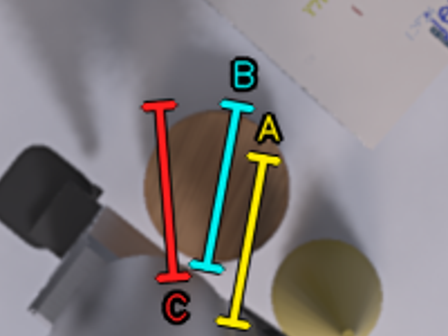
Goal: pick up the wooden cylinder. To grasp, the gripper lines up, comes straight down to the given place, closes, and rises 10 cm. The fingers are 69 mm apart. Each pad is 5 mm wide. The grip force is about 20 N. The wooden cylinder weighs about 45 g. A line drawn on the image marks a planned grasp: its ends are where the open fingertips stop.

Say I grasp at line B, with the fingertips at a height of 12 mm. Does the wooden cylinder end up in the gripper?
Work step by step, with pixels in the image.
Open fingertips: (206, 266) and (237, 106)
Way in: clear.
The fingers overlap it by 14 mm from their tips.
Width at the pads: 60 mm
Once gripped, the pads press on it head-on.
Weight: about 45 g
Center of mass: (216, 182), 3 mm horizontally from the middle of where it's gripped
The pads can hold that.
Answer: Yes
